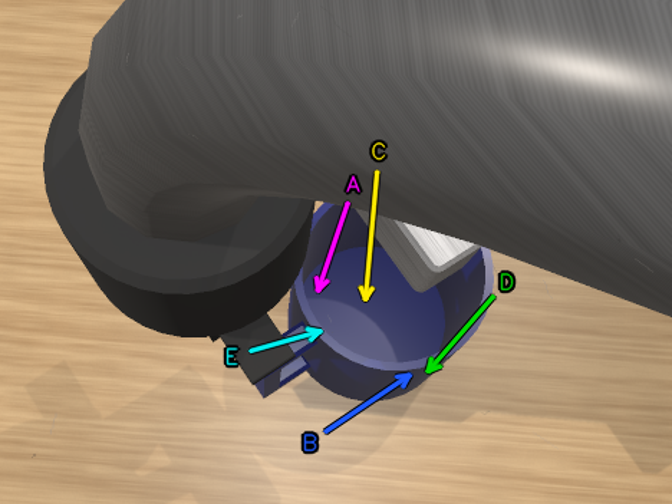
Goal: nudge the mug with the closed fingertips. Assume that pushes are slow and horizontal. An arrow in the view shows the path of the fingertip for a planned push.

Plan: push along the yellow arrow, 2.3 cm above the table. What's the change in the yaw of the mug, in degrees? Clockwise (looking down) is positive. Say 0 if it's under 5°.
0
